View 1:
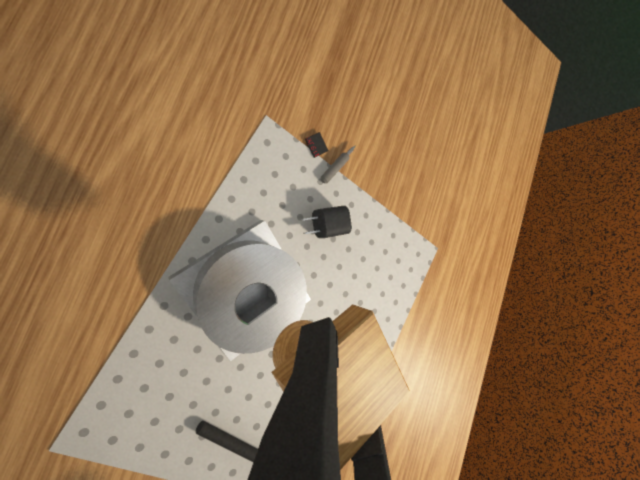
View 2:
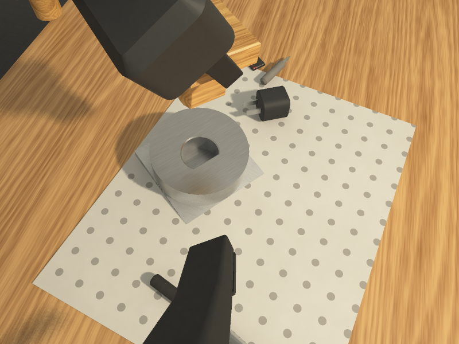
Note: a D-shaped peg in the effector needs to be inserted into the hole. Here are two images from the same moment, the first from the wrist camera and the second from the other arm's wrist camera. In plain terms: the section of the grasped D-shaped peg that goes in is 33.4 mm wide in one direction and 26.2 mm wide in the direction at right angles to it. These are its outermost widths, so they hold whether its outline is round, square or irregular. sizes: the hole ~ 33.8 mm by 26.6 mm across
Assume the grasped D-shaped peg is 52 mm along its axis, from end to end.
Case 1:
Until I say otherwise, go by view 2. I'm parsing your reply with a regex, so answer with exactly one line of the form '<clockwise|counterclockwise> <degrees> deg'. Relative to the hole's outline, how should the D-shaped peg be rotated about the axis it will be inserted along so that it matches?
counterclockwise 3.2 deg

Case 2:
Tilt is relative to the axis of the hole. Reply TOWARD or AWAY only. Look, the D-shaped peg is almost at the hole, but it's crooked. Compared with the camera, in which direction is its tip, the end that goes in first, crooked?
TOWARD

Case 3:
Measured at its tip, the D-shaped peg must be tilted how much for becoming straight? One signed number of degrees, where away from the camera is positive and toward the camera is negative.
+5.7°
